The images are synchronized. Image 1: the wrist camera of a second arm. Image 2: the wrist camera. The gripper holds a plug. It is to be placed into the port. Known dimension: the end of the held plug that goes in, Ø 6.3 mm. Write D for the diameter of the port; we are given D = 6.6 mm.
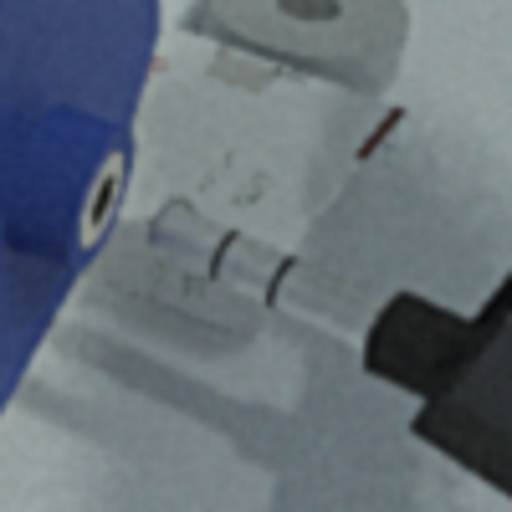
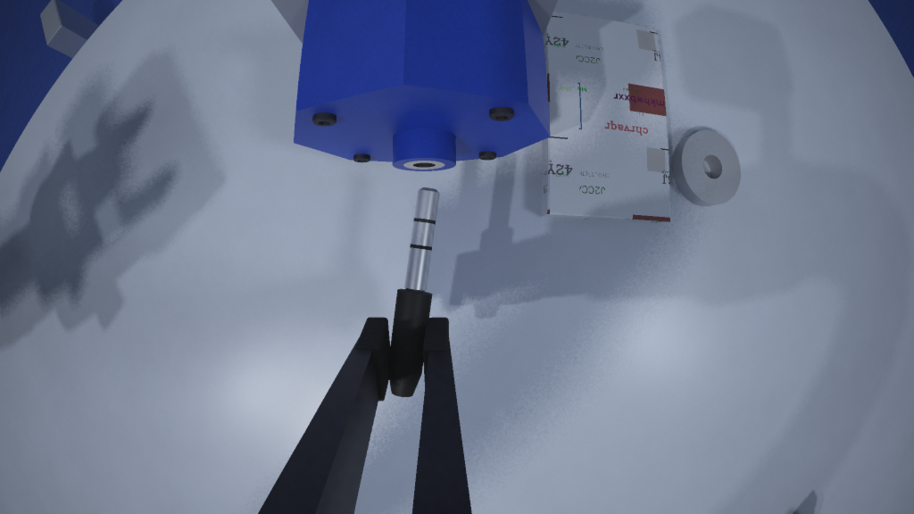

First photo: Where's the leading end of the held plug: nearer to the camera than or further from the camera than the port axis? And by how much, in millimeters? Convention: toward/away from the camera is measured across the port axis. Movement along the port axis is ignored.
Further, 2.0 mm
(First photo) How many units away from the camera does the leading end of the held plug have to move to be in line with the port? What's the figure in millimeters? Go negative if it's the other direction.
-2.0
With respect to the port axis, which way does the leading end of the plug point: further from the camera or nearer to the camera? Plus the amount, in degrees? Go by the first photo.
Further, 7°
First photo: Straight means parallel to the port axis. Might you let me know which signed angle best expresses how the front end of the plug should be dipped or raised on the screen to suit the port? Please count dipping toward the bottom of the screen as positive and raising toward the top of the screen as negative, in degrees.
+5°
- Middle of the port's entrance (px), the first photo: x=102, y=200
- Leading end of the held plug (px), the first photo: x=157, y=224
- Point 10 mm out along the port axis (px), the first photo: x=180, y=228
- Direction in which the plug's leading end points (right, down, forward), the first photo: [-0.79, -0.43, 0.44]
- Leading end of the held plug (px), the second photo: x=429, y=189
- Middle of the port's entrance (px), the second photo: x=424, y=165
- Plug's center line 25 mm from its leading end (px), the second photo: x=417, y=274
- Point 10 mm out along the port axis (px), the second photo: x=424, y=199
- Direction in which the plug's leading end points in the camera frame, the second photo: [0.14, -0.99, -0.01]
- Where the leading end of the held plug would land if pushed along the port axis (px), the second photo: x=429, y=166
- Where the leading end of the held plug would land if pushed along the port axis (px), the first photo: x=105, y=205
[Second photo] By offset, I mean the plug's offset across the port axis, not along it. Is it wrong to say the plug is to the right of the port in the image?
No
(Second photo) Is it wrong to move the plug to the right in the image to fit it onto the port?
Yes
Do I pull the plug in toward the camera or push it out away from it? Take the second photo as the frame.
Pull it in toward the camera, 1.5 mm.
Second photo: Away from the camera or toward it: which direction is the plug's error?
Away from the camera.
